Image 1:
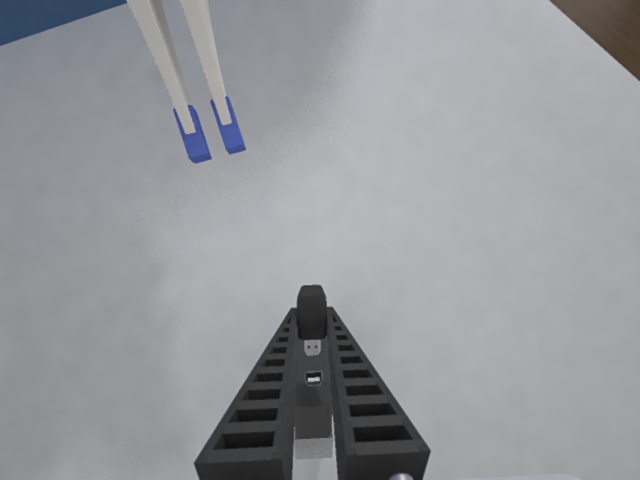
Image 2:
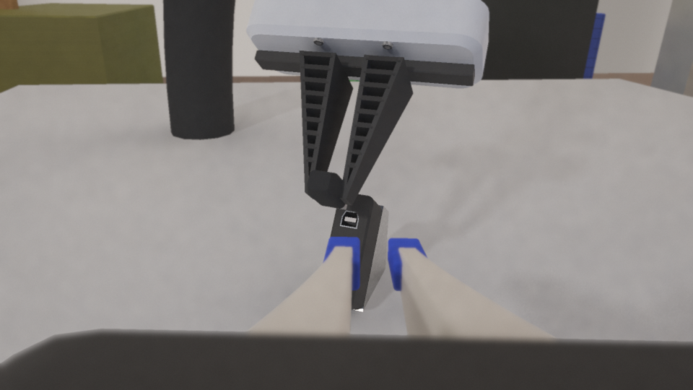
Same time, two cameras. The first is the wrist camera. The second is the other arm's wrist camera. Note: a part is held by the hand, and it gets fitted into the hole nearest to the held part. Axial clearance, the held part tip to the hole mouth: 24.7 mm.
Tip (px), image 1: (312, 349)
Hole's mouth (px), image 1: (313, 378)
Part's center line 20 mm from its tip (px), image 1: (312, 318)
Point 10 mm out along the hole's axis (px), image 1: (313, 364)
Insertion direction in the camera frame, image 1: [0.00, 0.94, 0.34]
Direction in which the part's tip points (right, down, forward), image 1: [0.00, 0.92, 0.38]
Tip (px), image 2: (340, 201)
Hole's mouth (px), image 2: (350, 219)
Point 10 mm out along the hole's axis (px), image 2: (345, 215)
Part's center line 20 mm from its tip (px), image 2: (329, 190)
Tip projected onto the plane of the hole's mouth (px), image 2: (352, 211)
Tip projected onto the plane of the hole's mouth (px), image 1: (313, 385)
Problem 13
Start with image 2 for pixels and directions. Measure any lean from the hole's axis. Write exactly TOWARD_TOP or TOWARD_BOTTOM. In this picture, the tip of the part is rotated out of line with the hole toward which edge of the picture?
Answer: TOWARD_BOTTOM
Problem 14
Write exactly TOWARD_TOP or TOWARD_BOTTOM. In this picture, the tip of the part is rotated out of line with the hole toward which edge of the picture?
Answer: TOWARD_BOTTOM
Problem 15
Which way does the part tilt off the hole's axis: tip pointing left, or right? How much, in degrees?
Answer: 0.6° left
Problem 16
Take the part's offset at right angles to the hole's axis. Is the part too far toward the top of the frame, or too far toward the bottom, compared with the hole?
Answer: Too far toward the top
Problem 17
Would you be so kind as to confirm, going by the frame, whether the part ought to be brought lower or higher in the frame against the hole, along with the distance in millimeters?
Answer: Lower, 4 mm
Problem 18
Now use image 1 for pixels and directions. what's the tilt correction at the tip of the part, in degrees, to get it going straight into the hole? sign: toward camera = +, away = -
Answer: +2.3°
